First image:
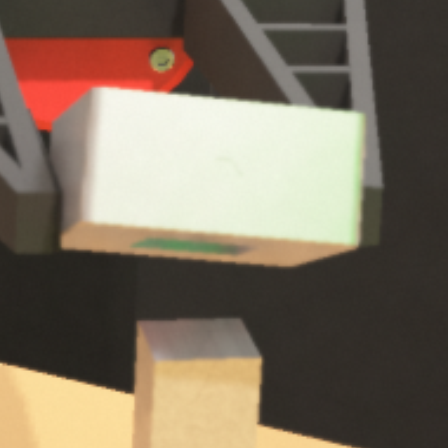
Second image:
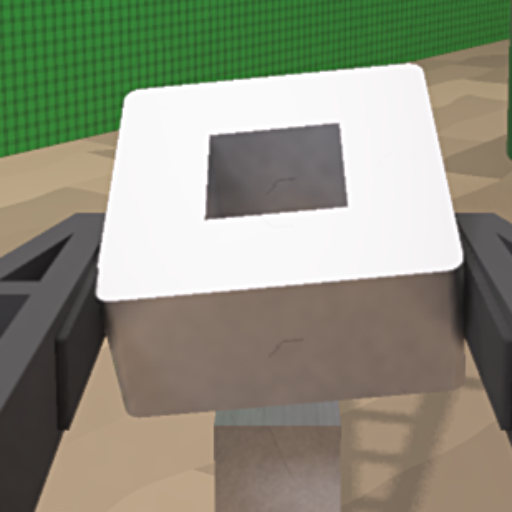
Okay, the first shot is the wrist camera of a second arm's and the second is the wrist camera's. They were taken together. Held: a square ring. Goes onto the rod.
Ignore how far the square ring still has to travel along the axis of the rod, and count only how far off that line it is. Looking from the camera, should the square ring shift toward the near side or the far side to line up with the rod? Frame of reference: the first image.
Far side
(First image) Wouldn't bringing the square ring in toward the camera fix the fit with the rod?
No
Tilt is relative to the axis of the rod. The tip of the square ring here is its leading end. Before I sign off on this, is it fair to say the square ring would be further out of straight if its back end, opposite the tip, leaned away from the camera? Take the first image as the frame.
Yes
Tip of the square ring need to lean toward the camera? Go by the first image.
No
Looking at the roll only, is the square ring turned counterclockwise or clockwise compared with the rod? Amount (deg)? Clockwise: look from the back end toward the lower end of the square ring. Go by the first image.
0°
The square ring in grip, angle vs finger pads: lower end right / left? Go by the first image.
Left
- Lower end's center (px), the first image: [194, 246]
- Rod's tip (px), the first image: [198, 339]
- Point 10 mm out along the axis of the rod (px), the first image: [202, 270]
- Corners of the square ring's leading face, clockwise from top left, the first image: [39, 246], [81, 223], [362, 247], [292, 267]
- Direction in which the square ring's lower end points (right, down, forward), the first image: [-0.06, 0.97, -0.22]
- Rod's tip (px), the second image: [277, 397]
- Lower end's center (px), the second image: [290, 284]
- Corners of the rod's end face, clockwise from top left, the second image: [220, 372], [335, 372], [341, 425], [213, 425]
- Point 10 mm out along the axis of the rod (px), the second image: [277, 318]
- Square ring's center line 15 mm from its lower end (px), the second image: [277, 186]
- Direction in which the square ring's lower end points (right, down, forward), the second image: [0.10, 0.83, 0.54]
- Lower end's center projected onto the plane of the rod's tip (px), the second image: [290, 394]
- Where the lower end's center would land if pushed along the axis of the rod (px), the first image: [189, 342]
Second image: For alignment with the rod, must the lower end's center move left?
Yes
